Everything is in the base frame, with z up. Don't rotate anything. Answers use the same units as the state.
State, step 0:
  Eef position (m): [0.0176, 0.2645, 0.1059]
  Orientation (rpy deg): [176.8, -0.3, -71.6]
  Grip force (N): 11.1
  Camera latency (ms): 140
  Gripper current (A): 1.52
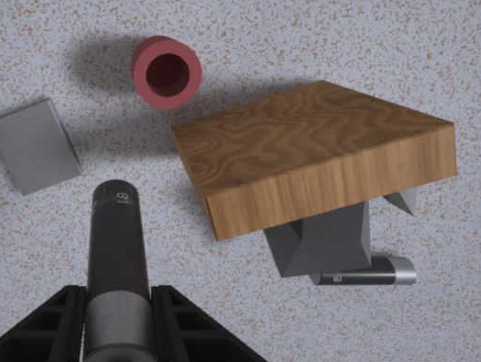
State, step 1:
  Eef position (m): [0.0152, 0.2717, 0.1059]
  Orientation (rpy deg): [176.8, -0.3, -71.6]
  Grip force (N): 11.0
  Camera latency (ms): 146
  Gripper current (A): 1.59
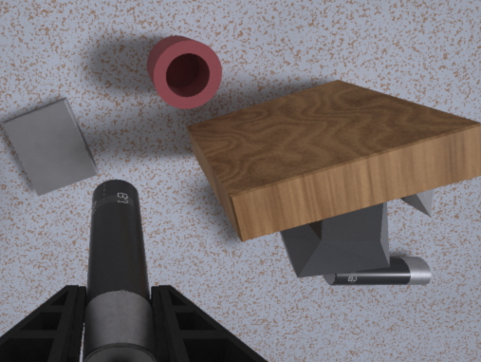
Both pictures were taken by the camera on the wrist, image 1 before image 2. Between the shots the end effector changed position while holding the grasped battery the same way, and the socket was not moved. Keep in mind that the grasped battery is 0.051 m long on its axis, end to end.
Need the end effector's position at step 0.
[0.0176, 0.2645, 0.1059]

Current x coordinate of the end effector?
0.0152

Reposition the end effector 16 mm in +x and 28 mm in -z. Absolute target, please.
[0.0312, 0.2717, 0.0779]
